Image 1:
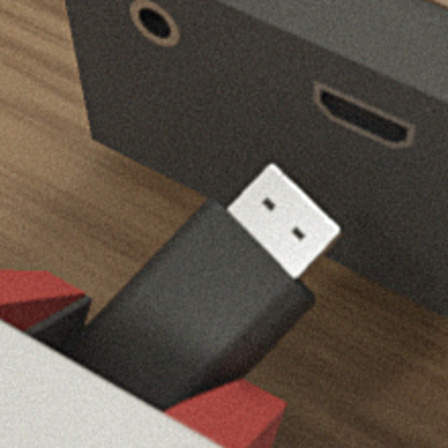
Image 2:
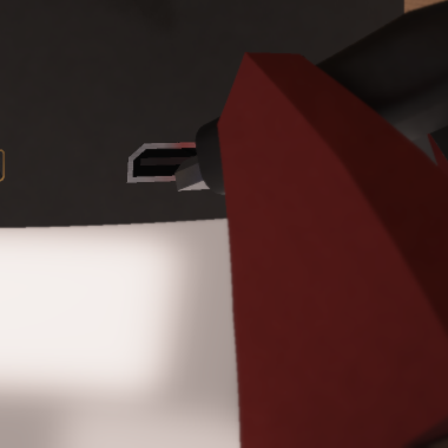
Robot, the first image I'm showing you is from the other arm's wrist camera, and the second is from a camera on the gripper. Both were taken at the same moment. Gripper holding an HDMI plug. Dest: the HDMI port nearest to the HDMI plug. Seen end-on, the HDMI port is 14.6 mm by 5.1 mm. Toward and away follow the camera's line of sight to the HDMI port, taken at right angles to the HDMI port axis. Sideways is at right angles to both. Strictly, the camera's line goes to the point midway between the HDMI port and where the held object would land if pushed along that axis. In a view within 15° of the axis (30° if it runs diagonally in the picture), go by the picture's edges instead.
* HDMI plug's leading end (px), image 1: (309, 200)
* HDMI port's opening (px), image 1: (362, 118)
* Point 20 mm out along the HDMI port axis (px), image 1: (294, 215)
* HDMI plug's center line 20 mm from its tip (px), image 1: (210, 303)
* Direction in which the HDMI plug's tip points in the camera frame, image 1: [0.69, -0.72, 0.04]
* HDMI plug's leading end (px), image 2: (207, 175)
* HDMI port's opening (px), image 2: (170, 162)
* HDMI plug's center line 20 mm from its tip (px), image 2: (301, 135)
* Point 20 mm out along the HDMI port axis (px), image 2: (217, 189)
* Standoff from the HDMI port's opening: 16 mm
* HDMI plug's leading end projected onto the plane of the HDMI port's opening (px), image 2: (171, 154)
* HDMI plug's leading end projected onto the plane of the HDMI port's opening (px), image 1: (362, 124)

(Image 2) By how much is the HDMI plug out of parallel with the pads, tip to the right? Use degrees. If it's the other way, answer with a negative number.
-17

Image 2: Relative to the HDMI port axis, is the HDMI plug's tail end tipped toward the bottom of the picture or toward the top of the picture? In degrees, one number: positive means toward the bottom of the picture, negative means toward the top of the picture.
-33

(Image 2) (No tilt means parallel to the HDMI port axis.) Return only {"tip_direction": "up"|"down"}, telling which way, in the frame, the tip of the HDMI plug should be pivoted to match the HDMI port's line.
{"tip_direction": "up"}

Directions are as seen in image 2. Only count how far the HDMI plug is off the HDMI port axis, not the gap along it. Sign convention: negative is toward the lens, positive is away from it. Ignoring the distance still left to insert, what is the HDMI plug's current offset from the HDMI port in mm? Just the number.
-1

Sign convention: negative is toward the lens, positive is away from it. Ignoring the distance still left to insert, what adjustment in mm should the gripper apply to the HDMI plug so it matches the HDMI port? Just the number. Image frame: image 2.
1

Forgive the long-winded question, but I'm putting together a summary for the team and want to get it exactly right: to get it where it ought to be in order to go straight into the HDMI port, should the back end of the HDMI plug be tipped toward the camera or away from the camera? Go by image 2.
Toward

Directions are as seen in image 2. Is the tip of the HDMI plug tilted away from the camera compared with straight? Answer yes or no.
no

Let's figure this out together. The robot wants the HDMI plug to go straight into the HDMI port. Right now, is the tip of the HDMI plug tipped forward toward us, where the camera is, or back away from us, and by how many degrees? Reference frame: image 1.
Forward toward us, 32 degrees.

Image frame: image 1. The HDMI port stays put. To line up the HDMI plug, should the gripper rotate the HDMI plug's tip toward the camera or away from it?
Rotate the tip 32° away from the camera.
